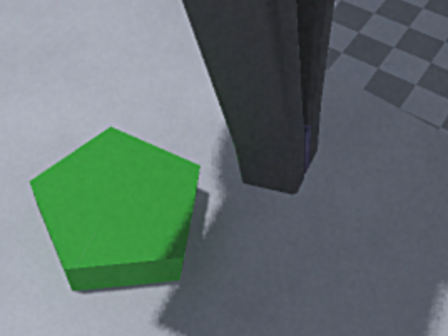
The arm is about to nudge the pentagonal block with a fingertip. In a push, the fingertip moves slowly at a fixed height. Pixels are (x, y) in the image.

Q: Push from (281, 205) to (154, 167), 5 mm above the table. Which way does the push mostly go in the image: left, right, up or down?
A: left

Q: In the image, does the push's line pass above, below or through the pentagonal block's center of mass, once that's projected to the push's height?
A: Above it

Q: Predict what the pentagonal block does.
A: It slides, and turns counterclockwise by about 40° (seen from above).
